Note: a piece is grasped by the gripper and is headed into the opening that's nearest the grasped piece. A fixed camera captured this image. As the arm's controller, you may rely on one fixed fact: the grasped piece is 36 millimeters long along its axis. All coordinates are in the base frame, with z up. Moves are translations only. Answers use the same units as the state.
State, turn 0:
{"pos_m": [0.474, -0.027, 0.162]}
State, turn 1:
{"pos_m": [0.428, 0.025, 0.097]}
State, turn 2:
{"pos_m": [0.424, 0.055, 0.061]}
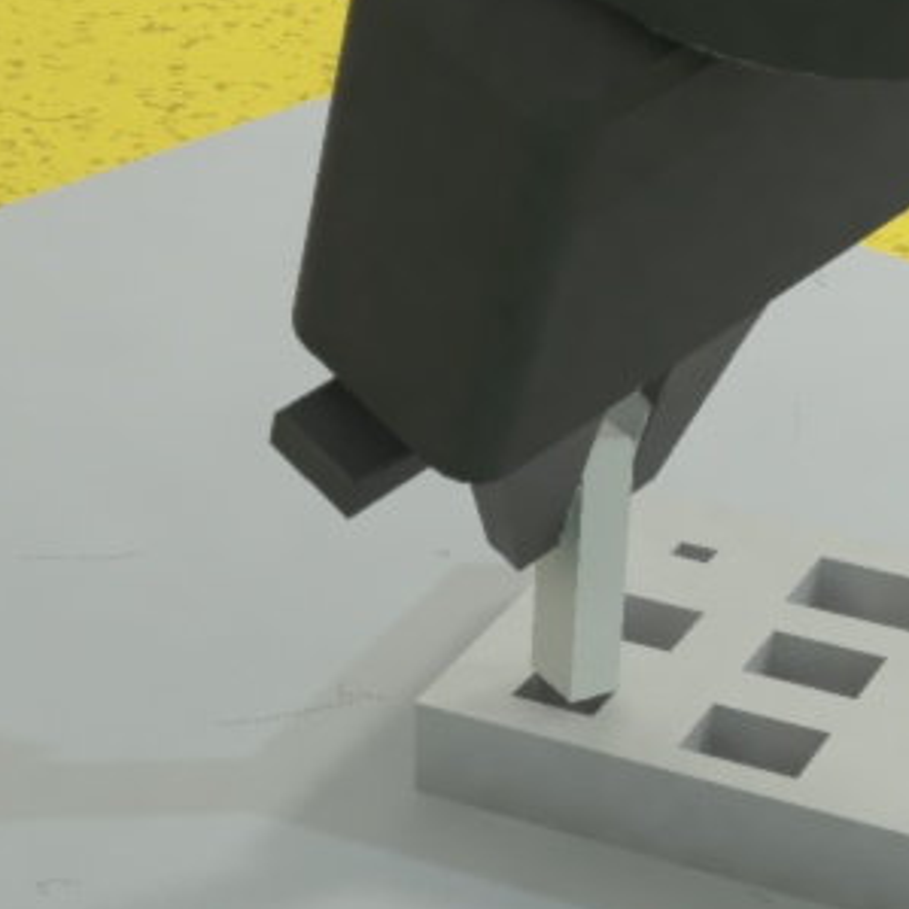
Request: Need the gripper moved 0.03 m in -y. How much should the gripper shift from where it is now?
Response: [0.000, -0.030, 0.000]

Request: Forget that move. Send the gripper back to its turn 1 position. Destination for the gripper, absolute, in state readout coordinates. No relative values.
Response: [0.428, 0.025, 0.097]

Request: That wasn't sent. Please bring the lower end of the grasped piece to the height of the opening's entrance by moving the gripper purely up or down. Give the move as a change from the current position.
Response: [0.000, 0.000, -0.001]
